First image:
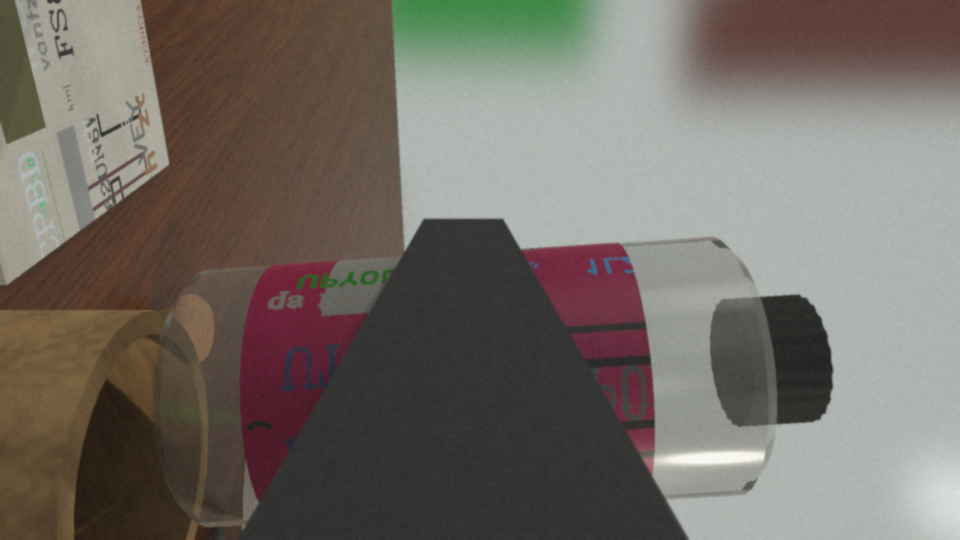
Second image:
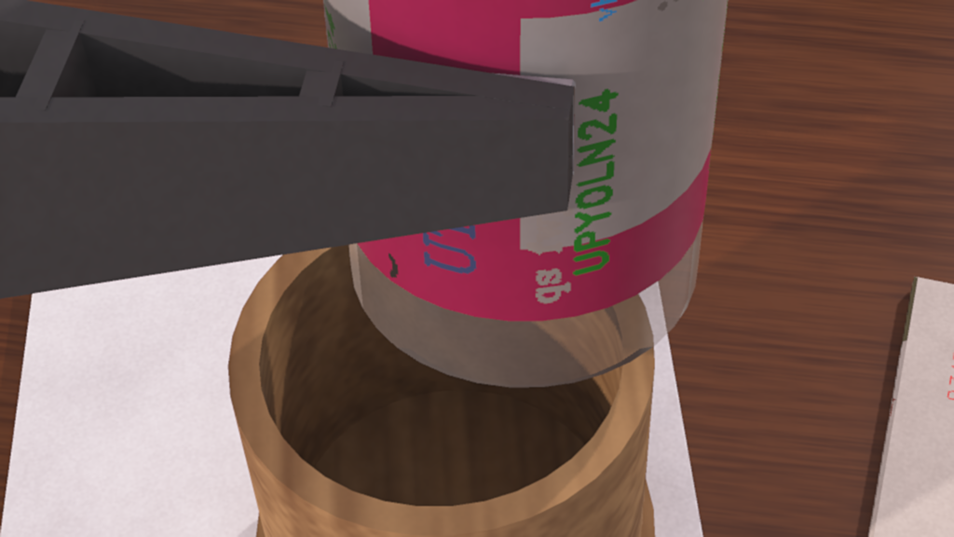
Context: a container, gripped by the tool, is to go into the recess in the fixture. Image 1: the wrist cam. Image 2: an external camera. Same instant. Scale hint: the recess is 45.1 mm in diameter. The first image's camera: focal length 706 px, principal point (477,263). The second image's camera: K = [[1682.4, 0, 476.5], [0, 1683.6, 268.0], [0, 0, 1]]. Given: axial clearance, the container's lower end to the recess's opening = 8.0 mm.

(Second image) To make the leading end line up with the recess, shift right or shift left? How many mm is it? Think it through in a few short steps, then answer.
Leading end at (524,265), recess at (441,350)
Gap along the axis ≈ 8.0 mm
Pushed straight in, it lands at (524,306)
Its miss has a component of 85.8 px right
Scale that way ≈ 8.0 px/mm
Offset = 85.8 / 8.0 = 10.7 mm
So: 10.7 mm left

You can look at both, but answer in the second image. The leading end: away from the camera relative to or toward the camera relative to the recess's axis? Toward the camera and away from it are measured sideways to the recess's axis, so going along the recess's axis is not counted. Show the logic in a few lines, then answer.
The second image: leading end at (524,265), recess at (441,350)
The first image: leading end at (207,394), recess at (149,472)
Let g be the gap along the axis, d the offset away from the second image's camera, and s the offset to the right in the second image
s ≈ 10.7 mm
In the second image it looks 9.5 mm out along the axis: 0.6 g + 0.8 d - 0.03 s = 9.5
In the first image it looks 7.4 mm out along the axis: 0.92 g - 0.33 d + 0.2 s = 7.4
Solving: g = 8.0 mm, d = 6.3 mm
So: Away

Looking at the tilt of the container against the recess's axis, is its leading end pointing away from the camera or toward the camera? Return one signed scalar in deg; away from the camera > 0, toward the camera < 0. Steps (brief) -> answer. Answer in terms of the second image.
If it were straight, the container would be seen about 40° from end-on
It's seen about 44° from end-on
Its tail end leans 44 - 40 = 4° away from the camera, so its leading end points toward the camera
So: -4

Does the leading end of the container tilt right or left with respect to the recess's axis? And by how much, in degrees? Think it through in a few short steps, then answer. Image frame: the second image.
Leading end at (524,265)
30 mm back along its center line: (524,75)
If it were straight, that would be at (520,89)
The difference has a component of 4.8 px right
At about 9.14 px/mm, that's 4.8 / 9.14 = 0.5 mm
Its tail end leans asin(0.5 / 30) = 1° that way, so its leading end points left
So: 1° left

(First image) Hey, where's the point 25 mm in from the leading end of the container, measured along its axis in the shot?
(354,385)

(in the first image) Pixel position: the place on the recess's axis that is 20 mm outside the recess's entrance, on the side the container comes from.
(273,471)

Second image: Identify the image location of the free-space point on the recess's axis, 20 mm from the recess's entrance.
(432,245)

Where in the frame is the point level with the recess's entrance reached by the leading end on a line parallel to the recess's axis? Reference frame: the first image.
(159,394)
